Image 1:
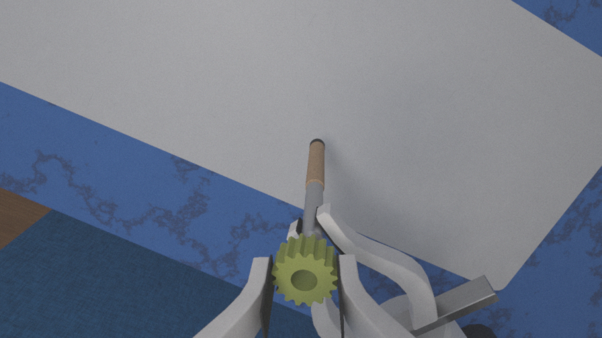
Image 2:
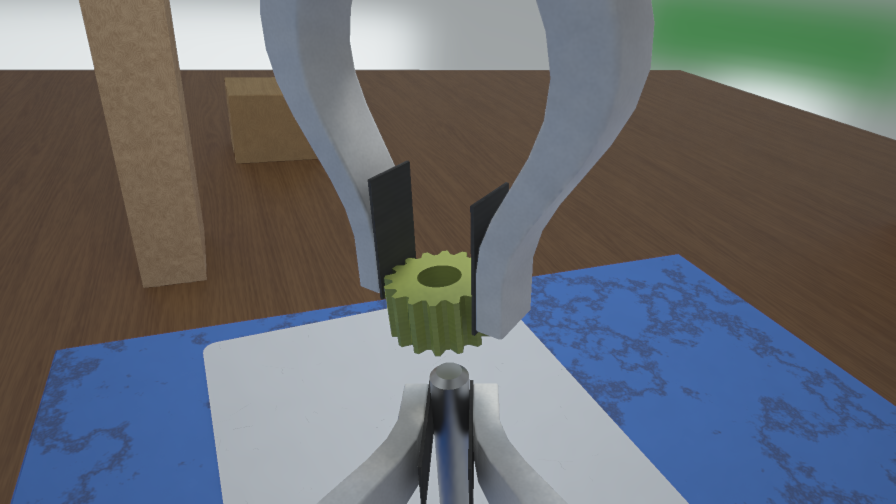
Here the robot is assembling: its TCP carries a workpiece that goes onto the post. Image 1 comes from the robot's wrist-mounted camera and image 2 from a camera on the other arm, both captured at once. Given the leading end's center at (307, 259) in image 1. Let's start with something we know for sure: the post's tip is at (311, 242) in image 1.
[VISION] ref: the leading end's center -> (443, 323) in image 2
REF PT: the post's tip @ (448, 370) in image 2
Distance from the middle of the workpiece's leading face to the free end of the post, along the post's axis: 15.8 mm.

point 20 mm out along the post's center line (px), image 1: (310, 266)
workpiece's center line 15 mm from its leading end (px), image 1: (304, 280)
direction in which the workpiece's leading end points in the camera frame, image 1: [0.10, -0.40, 0.91]
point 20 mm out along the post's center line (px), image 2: (445, 314)
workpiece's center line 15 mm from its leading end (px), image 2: (439, 277)
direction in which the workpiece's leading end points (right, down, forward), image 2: [0.08, 0.89, 0.45]
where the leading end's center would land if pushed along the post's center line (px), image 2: (446, 366)
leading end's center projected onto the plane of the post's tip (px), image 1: (308, 240)
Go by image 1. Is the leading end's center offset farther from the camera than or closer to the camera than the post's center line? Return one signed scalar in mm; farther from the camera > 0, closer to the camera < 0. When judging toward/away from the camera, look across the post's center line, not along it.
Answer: -0.9
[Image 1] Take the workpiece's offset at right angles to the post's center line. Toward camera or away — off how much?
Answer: 0.9 mm toward the camera.
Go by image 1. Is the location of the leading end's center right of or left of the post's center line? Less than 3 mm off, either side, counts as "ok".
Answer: ok
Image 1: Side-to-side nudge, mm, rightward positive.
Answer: 1.7 mm
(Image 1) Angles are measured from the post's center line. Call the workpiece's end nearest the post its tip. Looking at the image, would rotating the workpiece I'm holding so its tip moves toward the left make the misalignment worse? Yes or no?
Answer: No
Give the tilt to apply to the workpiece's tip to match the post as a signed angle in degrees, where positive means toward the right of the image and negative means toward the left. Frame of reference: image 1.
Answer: -2°
